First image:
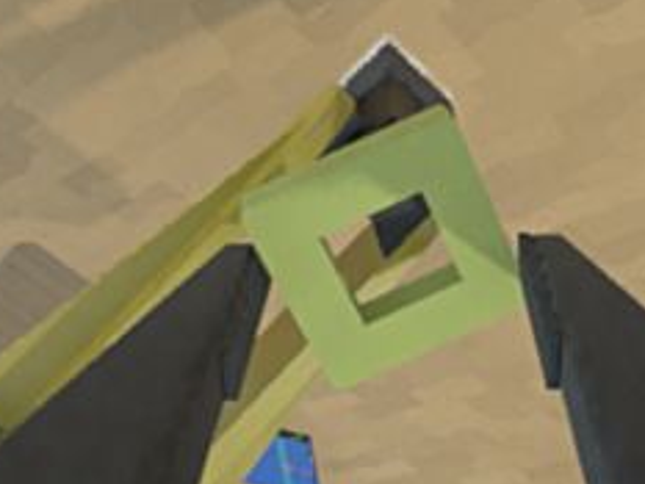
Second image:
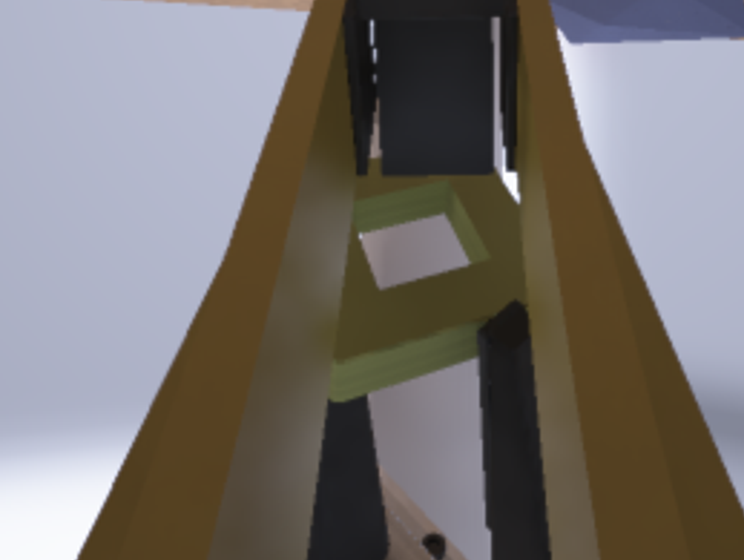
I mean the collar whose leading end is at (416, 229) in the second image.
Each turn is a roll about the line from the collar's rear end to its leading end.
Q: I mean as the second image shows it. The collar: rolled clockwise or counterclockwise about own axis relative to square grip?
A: Clockwise
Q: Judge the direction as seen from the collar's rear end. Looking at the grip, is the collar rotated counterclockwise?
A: Yes
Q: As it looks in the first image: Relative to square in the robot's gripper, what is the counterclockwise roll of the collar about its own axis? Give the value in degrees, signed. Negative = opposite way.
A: 21
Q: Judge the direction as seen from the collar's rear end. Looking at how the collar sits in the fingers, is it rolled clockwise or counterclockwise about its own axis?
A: Counterclockwise
